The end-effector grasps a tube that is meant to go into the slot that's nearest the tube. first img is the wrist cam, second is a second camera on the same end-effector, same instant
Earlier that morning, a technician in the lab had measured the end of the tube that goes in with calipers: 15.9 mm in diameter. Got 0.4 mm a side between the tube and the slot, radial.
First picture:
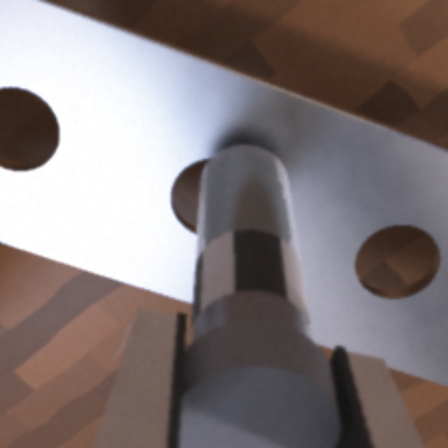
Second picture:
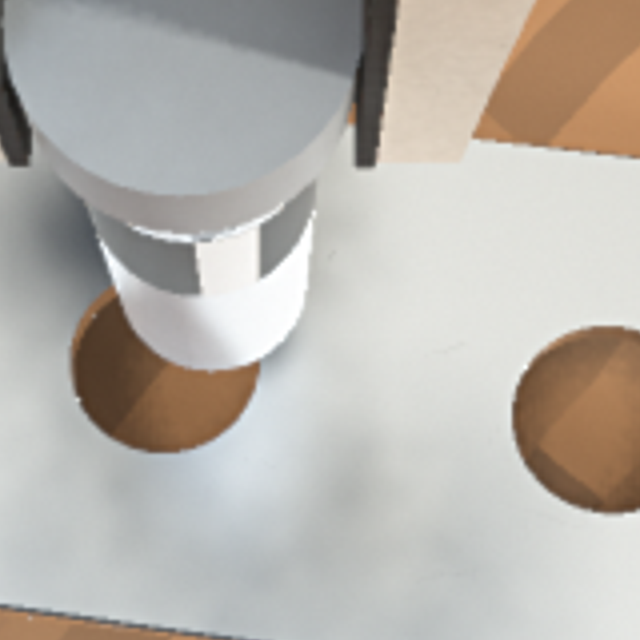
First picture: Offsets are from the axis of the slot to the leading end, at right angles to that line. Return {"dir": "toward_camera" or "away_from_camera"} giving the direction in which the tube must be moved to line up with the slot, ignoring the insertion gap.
{"dir": "away_from_camera"}
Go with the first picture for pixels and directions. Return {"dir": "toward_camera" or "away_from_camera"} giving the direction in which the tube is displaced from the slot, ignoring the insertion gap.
{"dir": "toward_camera"}
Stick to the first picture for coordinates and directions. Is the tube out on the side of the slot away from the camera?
No
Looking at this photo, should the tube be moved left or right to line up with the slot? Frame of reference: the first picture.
It should be moved left.
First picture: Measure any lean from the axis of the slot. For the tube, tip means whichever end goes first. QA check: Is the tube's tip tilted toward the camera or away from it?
The tip is tilted 4.5° toward the camera.
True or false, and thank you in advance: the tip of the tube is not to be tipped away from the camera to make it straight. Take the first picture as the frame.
False
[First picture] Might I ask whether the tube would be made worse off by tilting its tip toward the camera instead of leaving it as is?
Yes
